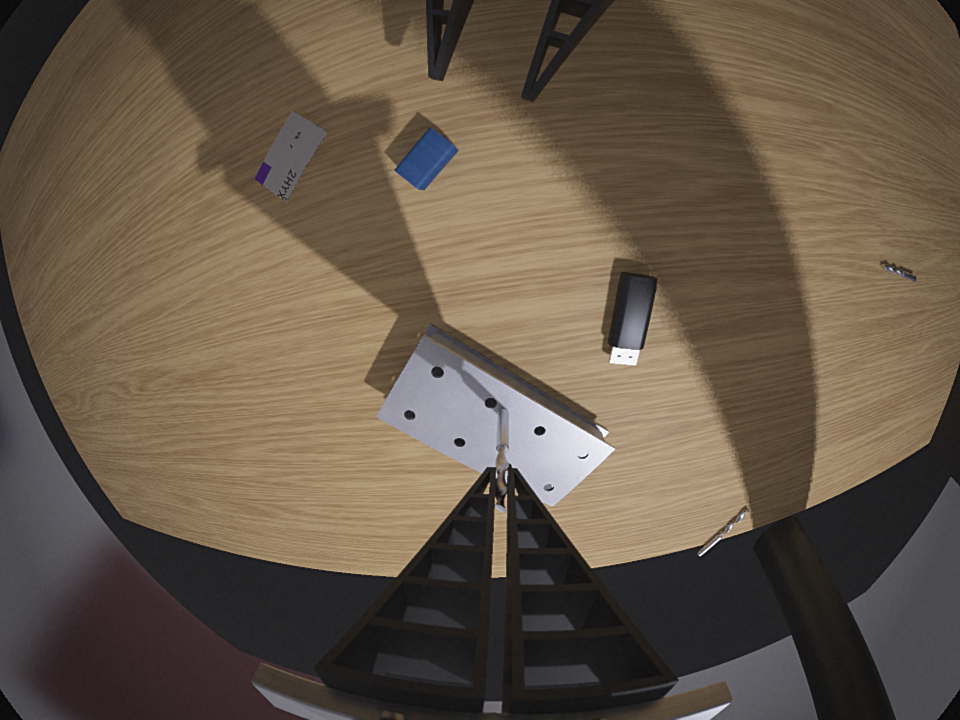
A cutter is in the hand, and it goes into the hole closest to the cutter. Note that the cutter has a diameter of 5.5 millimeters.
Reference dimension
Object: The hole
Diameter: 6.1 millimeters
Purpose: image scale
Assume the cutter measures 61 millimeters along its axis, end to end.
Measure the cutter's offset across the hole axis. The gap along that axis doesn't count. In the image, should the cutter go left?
Yes
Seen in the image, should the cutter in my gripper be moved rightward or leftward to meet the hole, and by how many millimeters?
Leftward, 6 mm
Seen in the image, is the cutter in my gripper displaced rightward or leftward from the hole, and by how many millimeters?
Rightward, 6 mm
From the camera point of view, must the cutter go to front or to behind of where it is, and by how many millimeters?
To front, 5 mm
